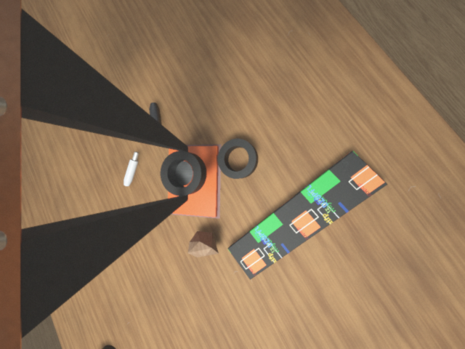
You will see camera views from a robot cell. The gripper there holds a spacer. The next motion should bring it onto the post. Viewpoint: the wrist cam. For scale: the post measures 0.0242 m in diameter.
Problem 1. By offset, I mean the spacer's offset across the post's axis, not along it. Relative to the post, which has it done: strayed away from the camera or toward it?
toward
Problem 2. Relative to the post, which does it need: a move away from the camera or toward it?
away
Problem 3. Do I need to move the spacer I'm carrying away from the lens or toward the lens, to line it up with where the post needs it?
I need to move it away from the lens.
